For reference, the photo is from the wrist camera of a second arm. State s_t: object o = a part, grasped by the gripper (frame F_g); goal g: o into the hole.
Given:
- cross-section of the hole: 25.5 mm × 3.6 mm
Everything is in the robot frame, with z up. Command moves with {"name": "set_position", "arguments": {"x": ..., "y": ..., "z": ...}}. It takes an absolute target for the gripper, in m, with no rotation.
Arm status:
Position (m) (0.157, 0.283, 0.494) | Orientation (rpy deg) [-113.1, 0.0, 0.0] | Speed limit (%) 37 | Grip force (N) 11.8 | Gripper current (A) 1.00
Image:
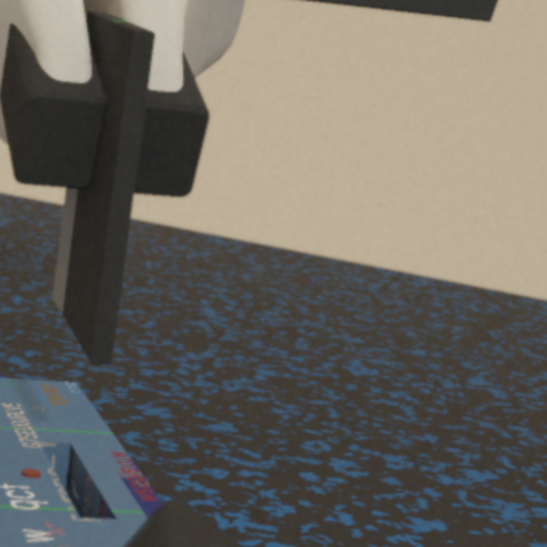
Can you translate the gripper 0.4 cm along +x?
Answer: {"name": "set_position", "arguments": {"x": 0.161, "y": 0.283, "z": 0.494}}
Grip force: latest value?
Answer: 11.8 N
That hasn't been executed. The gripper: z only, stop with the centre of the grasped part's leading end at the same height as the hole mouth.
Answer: {"name": "set_position", "arguments": {"x": 0.157, "y": 0.283, "z": 0.480}}
